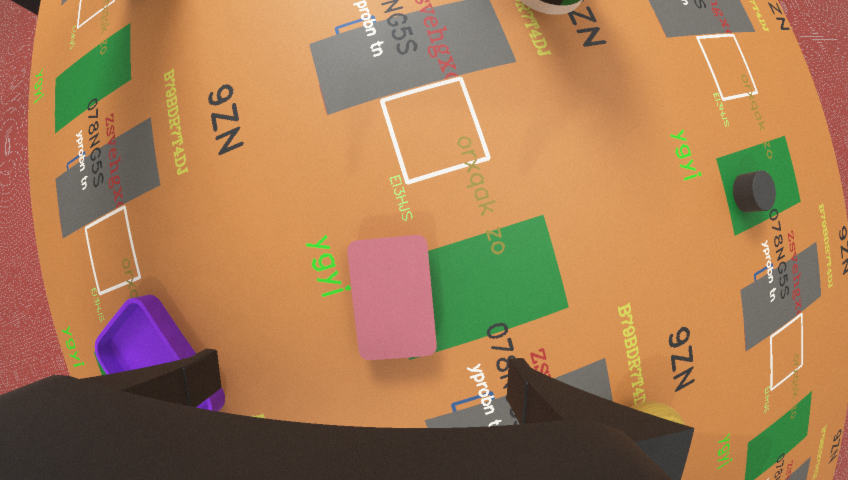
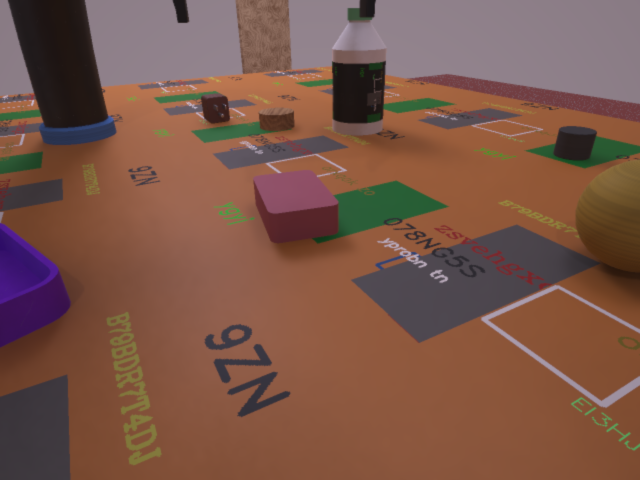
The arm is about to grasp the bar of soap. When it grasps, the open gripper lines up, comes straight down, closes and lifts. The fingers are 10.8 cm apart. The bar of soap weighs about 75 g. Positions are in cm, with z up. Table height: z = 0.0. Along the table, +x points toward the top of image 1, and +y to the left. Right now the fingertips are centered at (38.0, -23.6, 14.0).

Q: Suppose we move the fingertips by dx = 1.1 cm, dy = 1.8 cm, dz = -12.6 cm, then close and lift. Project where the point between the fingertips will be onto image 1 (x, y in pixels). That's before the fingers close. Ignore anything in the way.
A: (359, 295)

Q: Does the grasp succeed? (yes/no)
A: yes
